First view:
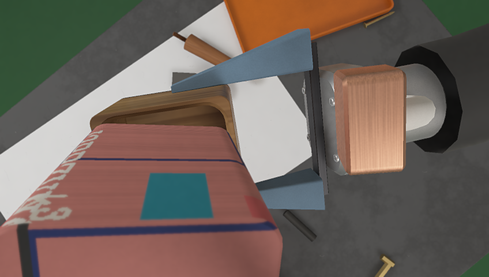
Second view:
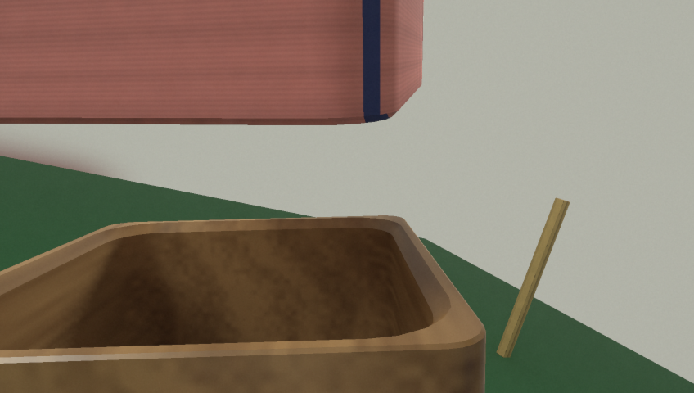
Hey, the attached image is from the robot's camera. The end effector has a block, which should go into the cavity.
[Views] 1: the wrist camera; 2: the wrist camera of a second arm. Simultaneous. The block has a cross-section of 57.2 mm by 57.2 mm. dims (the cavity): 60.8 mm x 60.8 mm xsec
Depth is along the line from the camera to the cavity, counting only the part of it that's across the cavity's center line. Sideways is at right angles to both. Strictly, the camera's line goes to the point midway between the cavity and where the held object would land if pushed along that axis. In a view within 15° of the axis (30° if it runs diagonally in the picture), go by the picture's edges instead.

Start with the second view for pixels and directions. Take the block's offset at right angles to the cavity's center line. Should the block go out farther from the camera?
Yes

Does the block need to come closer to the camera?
No.

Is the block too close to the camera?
Yes.

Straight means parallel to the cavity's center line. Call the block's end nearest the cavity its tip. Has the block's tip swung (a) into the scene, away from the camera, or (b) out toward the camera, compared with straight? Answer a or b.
a

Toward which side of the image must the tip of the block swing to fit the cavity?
Left

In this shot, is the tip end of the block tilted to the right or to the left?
It's tilted to the right.

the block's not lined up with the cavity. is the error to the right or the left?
to the right

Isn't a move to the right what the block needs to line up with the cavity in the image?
No
